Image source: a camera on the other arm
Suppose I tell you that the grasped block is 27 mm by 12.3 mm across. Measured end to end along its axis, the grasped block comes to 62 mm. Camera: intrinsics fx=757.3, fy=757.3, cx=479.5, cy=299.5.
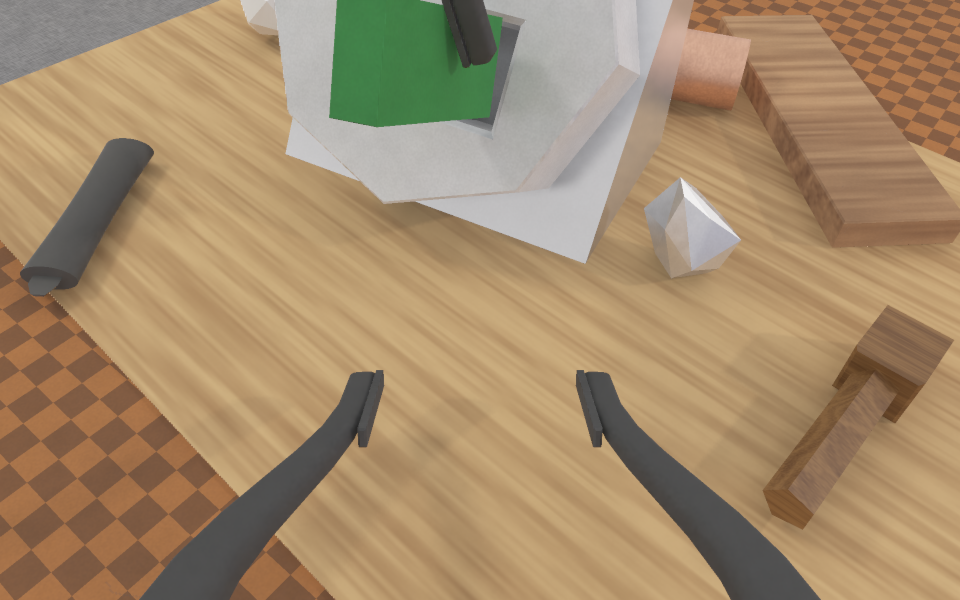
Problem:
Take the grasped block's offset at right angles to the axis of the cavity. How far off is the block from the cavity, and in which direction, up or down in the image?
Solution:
1.6 mm up

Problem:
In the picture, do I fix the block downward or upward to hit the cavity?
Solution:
Fix it downward in the picture.

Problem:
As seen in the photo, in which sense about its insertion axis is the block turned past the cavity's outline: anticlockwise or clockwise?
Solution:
anticlockwise

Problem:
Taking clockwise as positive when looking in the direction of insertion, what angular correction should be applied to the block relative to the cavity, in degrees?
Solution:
7°

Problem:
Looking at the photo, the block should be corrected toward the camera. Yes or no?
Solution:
No

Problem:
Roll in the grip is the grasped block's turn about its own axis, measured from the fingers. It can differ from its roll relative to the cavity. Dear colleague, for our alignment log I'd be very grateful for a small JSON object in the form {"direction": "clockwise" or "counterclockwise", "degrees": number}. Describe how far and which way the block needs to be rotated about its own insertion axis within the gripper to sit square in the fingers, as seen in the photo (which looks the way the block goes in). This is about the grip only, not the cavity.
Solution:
{"direction": "counterclockwise", "degrees": 17}

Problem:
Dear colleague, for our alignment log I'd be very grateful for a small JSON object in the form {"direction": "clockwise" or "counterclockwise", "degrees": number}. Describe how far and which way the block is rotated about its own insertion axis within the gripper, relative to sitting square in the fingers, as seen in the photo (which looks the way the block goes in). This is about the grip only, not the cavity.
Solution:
{"direction": "clockwise", "degrees": 17}

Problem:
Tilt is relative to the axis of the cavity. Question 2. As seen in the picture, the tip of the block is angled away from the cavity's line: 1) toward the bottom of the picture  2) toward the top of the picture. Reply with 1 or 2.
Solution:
2
